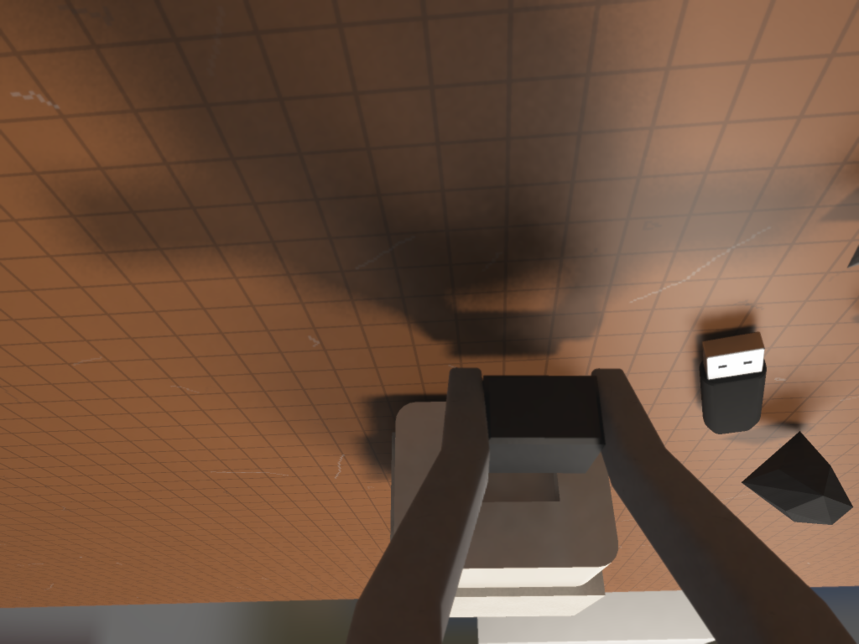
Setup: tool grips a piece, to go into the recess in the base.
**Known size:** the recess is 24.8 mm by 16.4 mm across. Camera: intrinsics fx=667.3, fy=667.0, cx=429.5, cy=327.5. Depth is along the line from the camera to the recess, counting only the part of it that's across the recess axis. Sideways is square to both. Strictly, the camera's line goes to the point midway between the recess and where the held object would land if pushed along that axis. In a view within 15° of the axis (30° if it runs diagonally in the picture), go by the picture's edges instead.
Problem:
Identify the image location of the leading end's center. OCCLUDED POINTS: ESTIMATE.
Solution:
(529, 442)
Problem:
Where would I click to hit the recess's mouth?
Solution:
(507, 469)
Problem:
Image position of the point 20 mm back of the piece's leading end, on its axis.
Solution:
(543, 408)
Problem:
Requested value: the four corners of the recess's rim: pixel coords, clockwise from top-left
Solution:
(456, 438), (553, 437), (560, 501), (458, 502)
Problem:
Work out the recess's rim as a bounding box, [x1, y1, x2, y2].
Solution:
[456, 437, 560, 502]
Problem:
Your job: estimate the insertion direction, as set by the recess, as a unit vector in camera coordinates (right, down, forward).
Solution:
[0.00, 0.50, 0.87]
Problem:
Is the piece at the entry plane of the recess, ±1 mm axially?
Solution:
no
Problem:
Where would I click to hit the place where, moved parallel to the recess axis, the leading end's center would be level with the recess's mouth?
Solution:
(517, 472)
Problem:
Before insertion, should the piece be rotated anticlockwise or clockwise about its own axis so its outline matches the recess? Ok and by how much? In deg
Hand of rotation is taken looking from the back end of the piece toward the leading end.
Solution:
anticlockwise, 1°
